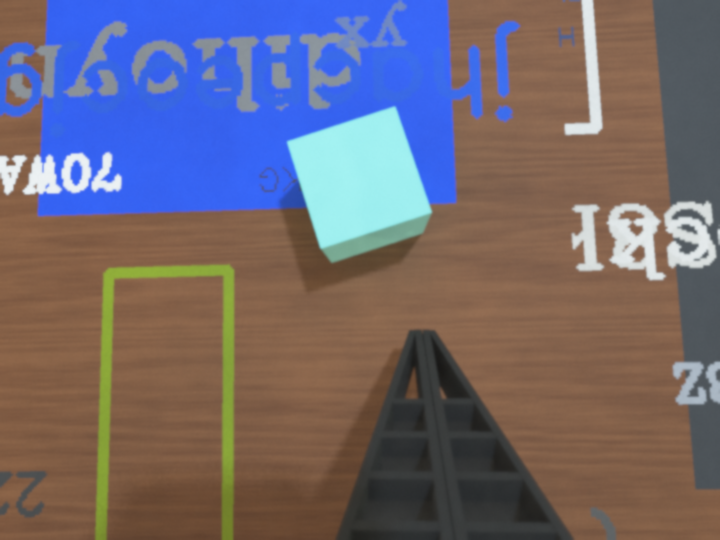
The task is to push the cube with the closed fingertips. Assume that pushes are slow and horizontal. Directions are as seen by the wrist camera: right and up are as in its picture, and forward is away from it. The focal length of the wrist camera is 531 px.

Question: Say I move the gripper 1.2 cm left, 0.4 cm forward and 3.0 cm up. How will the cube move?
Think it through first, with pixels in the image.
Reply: The push goes from (421, 346) to (375, 229).
In the image, it goes mostly up.
The center of mass is at (360, 191).
The push's line passes through the center of mass.
Pushing up, through the center of mass, slides it with almost no turn.
Answer: It slides along with almost no turn.

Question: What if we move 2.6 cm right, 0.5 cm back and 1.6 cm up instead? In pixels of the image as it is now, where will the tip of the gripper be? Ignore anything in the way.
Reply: (531, 284)

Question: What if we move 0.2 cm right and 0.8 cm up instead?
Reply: (429, 315)

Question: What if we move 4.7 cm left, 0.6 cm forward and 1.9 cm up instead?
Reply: (240, 272)

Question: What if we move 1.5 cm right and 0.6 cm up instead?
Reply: (481, 321)
